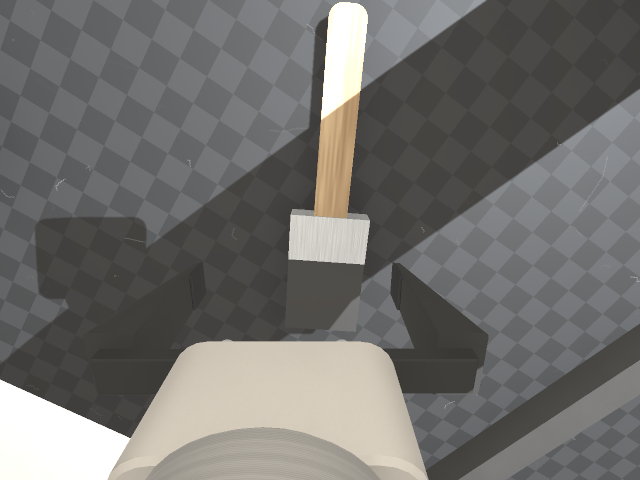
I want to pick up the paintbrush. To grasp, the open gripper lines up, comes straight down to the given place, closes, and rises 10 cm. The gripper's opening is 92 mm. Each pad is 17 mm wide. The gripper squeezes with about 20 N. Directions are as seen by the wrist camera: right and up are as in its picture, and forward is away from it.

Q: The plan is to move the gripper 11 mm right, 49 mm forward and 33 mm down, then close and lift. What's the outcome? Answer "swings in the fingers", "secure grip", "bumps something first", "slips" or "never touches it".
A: secure grip

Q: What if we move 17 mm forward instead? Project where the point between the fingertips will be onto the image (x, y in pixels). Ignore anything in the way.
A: [300, 274]

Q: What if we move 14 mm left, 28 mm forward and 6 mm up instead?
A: [275, 262]

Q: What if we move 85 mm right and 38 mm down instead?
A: [469, 355]

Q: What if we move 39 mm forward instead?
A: [302, 271]

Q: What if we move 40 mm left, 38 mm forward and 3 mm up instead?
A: [235, 266]

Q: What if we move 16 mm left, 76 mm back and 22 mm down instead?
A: [226, 383]
